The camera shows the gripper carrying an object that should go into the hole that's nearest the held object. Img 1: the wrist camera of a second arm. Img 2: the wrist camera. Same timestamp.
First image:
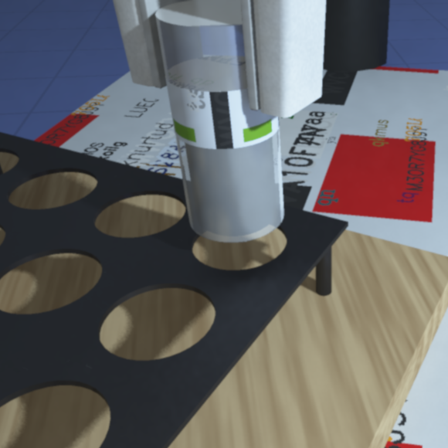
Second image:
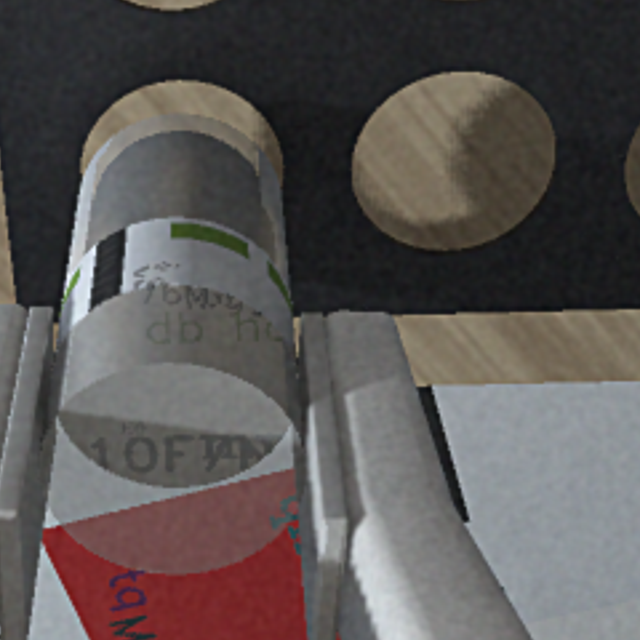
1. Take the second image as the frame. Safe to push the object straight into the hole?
Yes. It's lined up and straight, so guide it straight in.

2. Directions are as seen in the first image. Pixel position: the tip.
(237, 218)

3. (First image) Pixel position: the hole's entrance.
(239, 241)

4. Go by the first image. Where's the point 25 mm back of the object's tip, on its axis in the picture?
(228, 133)

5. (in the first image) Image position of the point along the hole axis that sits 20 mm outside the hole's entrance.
(232, 178)

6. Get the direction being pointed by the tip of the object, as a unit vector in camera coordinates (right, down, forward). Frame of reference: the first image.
[-0.02, 0.83, 0.56]

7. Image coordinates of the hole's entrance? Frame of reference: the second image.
(182, 175)

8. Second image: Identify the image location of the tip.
(180, 202)

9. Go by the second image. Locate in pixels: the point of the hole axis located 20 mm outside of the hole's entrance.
(179, 253)

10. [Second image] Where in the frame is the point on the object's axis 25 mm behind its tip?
(177, 309)

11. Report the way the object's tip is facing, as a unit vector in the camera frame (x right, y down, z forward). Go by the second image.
[0.02, -0.54, 0.84]

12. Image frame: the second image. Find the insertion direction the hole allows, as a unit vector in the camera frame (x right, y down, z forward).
[0.02, -0.54, 0.84]

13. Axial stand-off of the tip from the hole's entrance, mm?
7 mm

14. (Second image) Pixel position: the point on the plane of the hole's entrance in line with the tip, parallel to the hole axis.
(181, 175)

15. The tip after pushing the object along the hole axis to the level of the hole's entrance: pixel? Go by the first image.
(240, 241)
